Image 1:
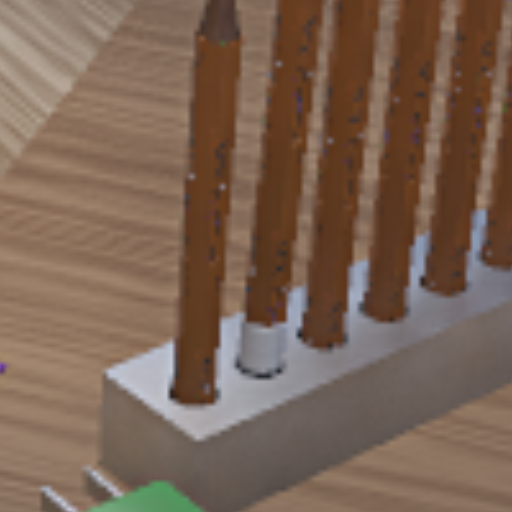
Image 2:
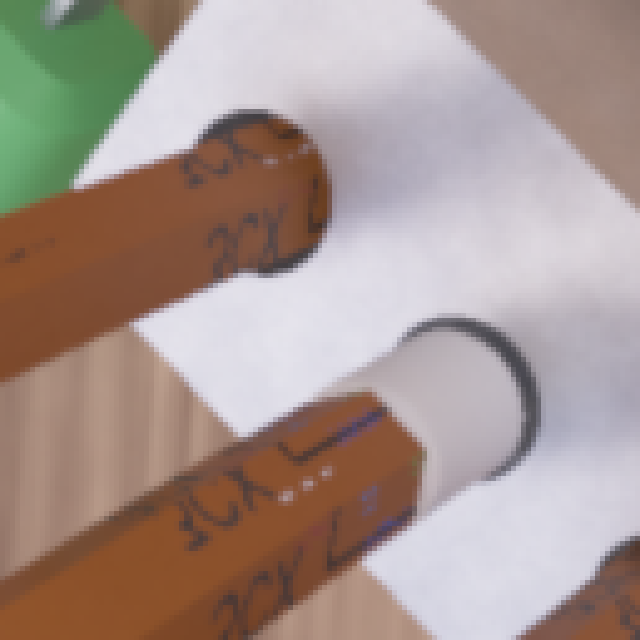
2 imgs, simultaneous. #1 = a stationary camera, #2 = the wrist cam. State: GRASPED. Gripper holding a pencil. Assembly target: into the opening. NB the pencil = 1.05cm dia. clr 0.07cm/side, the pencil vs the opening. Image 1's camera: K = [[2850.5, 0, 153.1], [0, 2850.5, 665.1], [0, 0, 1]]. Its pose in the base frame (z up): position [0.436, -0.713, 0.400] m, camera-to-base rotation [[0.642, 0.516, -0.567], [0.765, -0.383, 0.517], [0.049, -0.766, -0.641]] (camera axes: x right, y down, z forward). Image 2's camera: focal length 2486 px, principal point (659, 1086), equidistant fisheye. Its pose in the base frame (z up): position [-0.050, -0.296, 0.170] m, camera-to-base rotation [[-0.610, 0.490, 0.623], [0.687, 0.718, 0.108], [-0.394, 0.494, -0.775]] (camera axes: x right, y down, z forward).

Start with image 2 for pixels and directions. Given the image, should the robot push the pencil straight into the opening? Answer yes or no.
Yes. It's lined up and straight, so slide it straight in.
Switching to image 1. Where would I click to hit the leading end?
(259, 363)
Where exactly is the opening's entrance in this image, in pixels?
(259, 364)
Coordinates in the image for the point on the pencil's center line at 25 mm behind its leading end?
(269, 273)
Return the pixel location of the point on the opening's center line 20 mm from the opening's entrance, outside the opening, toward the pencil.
(265, 291)
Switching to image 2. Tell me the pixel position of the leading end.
(458, 401)
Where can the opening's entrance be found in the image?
(460, 400)
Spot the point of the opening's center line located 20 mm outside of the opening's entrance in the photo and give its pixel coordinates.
(308, 489)
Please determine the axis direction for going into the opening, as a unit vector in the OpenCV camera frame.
[0.39, -0.49, 0.78]
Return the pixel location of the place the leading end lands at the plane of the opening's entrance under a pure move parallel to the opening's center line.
(460, 400)
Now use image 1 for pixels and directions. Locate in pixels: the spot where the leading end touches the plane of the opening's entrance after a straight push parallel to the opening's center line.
(259, 364)
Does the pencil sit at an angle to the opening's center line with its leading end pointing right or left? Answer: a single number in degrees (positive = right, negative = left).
-1
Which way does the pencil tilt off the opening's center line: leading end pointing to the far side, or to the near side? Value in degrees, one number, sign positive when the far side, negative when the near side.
1
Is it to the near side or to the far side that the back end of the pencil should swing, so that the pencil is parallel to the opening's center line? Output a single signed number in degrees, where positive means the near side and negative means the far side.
-1
